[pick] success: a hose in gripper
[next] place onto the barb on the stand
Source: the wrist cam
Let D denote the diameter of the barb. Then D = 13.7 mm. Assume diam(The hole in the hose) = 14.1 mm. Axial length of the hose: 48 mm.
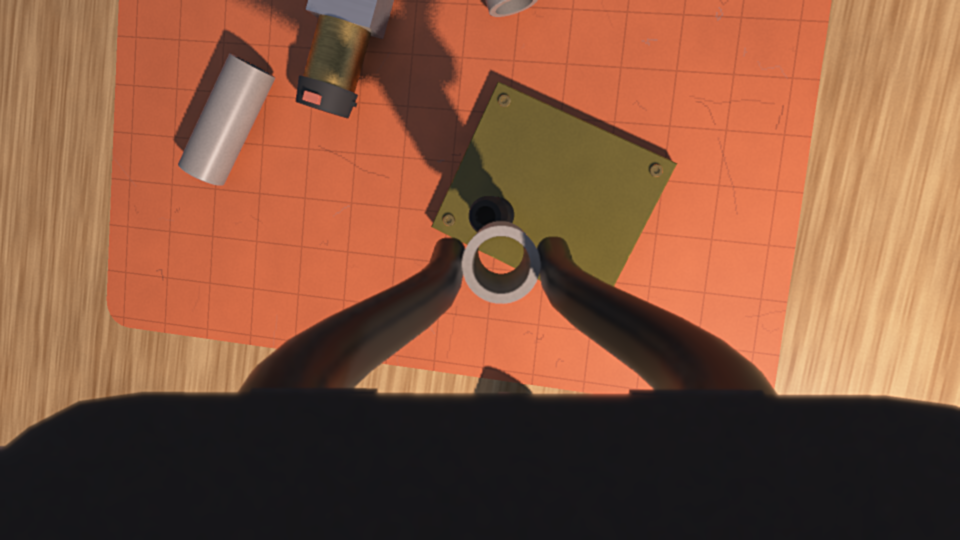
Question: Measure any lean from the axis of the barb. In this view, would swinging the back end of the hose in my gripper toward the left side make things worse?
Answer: No

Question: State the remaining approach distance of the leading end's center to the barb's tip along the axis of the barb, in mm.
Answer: Hard to tell when looking along the axis: about 0 to 20 mm. A side view would help.

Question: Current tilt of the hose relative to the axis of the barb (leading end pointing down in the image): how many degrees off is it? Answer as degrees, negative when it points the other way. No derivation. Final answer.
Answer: +0.1

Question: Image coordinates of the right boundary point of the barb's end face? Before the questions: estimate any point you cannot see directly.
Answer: (501, 216)

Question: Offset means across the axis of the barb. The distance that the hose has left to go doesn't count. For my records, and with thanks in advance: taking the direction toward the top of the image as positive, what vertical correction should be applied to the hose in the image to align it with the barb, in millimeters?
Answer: +10.7 mm

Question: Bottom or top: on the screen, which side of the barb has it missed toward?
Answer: bottom

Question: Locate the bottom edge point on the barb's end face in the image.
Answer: (485, 232)

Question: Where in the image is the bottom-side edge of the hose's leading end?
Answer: (500, 280)

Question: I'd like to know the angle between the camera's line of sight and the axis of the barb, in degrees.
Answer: 8.3

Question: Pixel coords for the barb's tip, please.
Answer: (485, 216)

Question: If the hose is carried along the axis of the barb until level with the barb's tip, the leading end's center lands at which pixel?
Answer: (505, 248)

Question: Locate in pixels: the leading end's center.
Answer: (501, 251)
